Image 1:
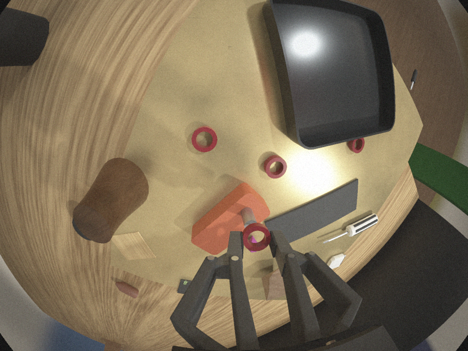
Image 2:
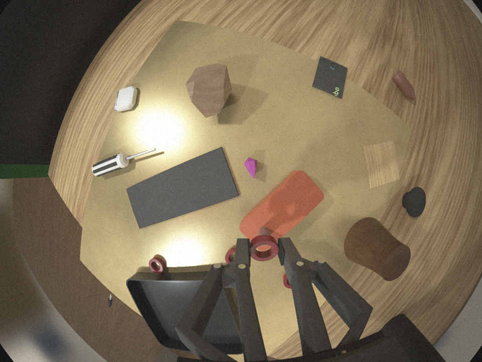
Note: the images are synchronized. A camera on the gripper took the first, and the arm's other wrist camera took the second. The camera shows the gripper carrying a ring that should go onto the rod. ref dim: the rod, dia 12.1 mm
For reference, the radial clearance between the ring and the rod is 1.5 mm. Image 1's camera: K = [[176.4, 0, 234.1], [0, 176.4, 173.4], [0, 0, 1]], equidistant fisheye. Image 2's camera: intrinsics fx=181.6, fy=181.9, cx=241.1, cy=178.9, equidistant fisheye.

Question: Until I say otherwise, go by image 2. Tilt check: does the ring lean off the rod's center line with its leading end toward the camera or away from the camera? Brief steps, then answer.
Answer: Leading end at [263, 245]
10 mm back along its center line: [264, 253]
If it were straight, that would be at [263, 249]
The difference has a component of 3.8 px away from the camera
At about 1.13 px/mm, that's 3.8 / 1.13 = 3.4 mm
Its rear end leans asin(3.4 / 10) = 20° that way, so its leading end points toward the camera
=> Toward

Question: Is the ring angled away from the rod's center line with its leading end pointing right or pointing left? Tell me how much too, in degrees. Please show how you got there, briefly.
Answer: Leading end at [263, 245]
10 mm back along its center line: [264, 253]
If it were straight, that would be at [263, 249]
The difference has a component of 1.2 px right
At about 1.28 px/mm, that's 1.2 / 1.28 = 0.9 mm
Its rear end leans asin(0.9 / 10) = 5° that way, so its leading end points left
=> 5° left

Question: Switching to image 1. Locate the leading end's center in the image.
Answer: [255, 235]

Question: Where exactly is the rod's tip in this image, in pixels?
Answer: [250, 225]

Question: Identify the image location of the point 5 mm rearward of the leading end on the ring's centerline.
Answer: [256, 237]

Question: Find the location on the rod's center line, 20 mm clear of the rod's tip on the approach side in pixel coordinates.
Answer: [255, 240]

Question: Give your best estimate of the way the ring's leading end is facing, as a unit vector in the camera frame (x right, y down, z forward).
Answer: [-0.01, -0.09, 1.00]

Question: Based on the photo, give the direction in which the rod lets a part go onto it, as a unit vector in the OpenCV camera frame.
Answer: [-0.13, -0.41, 0.90]

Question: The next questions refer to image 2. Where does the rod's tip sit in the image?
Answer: [264, 239]

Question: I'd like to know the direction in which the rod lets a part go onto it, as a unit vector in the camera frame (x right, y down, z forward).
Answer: [0.11, -0.03, 0.99]

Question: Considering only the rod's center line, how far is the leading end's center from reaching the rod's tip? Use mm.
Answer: 13.2 mm

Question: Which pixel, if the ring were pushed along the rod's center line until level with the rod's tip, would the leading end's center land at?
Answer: [263, 239]

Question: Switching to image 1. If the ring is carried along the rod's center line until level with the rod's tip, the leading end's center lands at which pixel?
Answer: [252, 225]
